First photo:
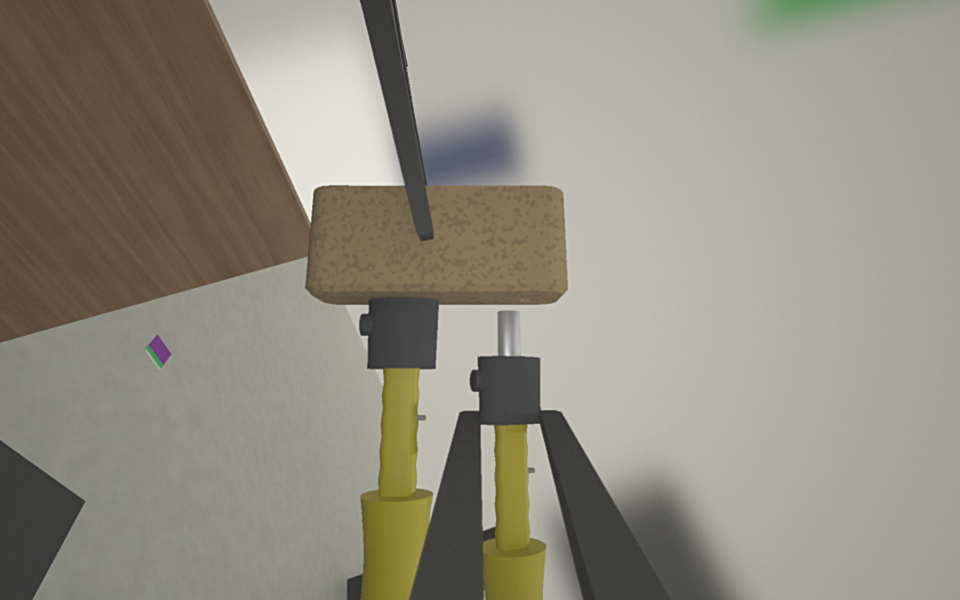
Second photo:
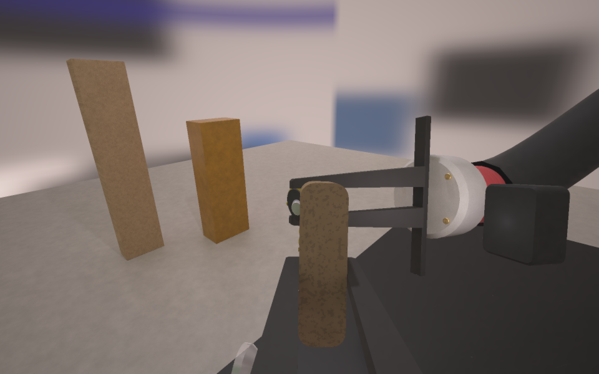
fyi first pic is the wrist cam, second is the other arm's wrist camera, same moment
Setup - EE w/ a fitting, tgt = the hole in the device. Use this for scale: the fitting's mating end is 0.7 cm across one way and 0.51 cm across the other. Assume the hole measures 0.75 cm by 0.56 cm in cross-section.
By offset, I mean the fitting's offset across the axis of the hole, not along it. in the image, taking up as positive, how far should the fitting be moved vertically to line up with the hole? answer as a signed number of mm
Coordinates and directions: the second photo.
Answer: +6.5 mm
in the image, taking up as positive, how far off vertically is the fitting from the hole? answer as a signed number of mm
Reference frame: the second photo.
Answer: -6.5 mm
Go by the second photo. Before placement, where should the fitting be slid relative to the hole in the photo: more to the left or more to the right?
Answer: It should be slid more to the right.
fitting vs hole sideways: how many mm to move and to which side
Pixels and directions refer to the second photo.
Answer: 8.8 mm, right
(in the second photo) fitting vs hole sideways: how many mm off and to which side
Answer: 8.8 mm, left
